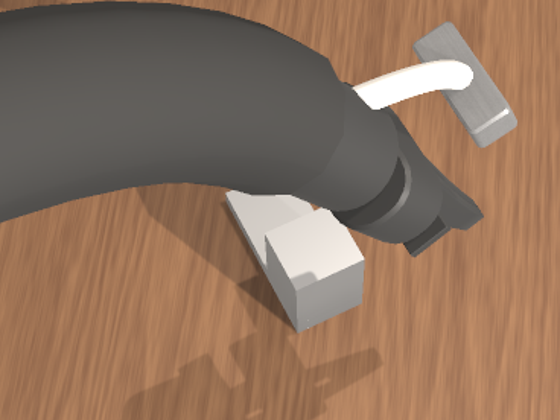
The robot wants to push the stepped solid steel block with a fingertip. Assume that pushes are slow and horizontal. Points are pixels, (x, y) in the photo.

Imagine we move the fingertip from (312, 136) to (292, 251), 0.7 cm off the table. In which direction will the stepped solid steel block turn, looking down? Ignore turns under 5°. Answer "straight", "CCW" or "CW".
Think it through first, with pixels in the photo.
In the photo, it goes mostly down.
The center of mass is at (306, 258). Projected to the push's height, it's at (306, 272).
The push's line passes left of the center of mass.
Pushing down, left of the center of mass, turns it counterclockwise.
Answer: CCW
